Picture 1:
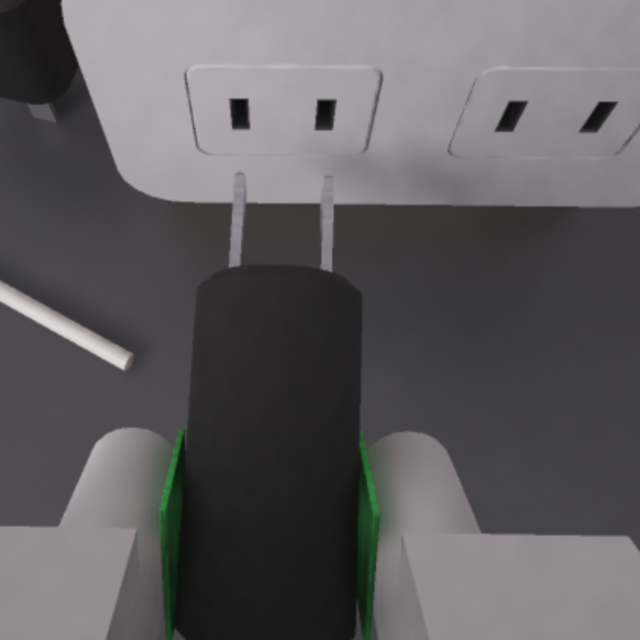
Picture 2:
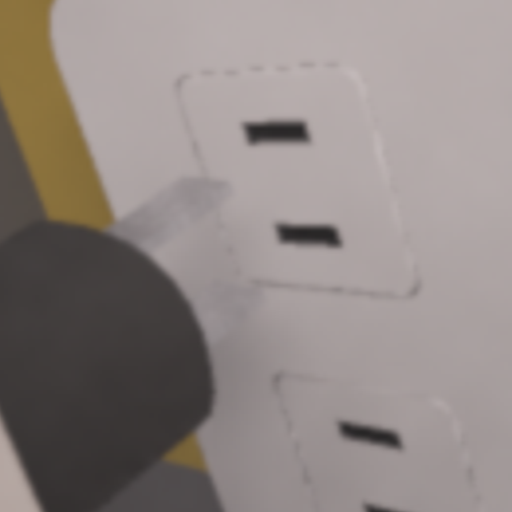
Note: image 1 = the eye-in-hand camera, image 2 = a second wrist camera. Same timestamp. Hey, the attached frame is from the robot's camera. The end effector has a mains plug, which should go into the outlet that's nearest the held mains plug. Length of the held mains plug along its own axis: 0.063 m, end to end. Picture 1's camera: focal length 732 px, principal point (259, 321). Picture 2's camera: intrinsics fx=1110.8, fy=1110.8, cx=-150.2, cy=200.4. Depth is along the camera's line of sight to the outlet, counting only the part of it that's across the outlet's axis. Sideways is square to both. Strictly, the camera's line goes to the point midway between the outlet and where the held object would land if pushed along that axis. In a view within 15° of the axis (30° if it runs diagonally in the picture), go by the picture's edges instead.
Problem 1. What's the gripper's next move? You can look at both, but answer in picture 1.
Swing the mains plug's back end 8.6° to the near side, pivoting on its tip. Shift the mains plug 1.8 mm to the near side. Then push it straight in.

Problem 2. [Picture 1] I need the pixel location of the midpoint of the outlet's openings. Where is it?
(282, 114)

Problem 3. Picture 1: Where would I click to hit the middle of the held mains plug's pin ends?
(284, 181)

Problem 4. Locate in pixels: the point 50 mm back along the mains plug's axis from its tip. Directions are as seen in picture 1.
(268, 536)

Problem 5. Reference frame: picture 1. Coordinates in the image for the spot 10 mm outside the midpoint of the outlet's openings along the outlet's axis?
(281, 173)

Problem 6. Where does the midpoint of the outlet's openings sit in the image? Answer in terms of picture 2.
(291, 184)

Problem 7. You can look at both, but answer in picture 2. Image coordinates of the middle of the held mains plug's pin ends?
(227, 237)

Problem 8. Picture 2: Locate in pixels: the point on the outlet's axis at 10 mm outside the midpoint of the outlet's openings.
(242, 233)

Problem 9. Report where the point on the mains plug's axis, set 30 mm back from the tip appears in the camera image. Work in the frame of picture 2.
(14, 391)

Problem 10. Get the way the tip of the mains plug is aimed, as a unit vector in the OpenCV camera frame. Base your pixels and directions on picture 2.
[0.80, -0.47, 0.38]

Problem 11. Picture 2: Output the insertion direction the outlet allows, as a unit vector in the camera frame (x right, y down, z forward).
[0.70, -0.50, 0.50]

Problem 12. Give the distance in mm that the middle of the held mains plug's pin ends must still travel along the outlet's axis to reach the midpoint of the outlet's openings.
10.4 mm

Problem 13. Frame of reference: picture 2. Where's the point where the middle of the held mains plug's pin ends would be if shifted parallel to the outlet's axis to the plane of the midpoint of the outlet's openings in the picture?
(278, 187)

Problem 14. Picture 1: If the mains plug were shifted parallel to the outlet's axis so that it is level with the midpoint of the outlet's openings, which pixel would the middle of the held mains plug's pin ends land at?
(285, 122)
